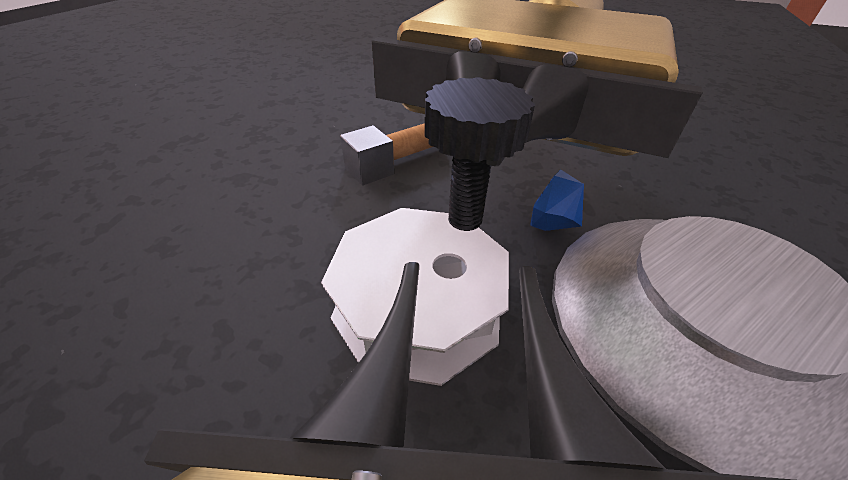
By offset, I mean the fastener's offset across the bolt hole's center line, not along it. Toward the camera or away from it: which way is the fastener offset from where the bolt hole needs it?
Away
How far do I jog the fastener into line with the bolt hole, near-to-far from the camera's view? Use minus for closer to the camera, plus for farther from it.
-1 mm
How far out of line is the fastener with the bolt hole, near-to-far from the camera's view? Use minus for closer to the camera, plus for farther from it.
+1 mm
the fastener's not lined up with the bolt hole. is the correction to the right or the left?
to the left
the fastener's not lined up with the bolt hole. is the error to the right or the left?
to the right
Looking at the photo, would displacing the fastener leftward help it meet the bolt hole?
Yes
